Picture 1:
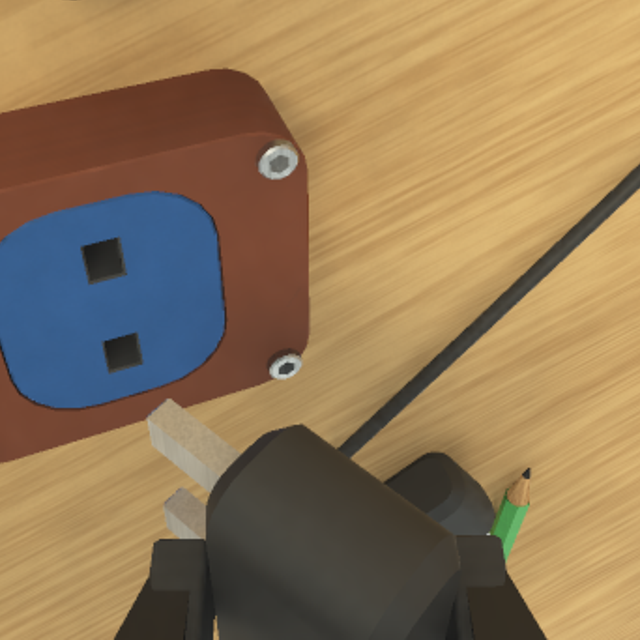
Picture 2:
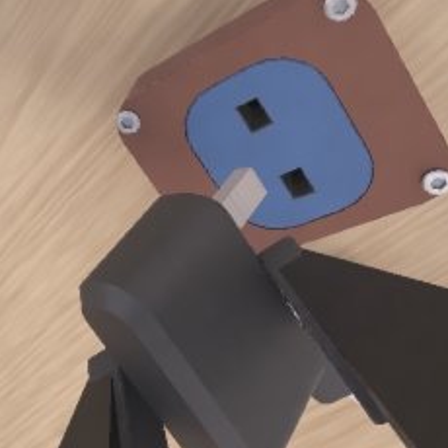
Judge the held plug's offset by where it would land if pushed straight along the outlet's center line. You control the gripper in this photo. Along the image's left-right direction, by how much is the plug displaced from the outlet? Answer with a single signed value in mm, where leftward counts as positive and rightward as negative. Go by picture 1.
-0.6 mm

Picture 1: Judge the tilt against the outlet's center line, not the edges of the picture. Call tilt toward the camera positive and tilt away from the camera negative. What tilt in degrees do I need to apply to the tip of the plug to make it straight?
-4.3°

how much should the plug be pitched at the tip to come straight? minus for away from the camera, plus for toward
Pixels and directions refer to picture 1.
-4.3°

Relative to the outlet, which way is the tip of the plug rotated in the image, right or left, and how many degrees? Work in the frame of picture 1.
Left, 28.9 degrees
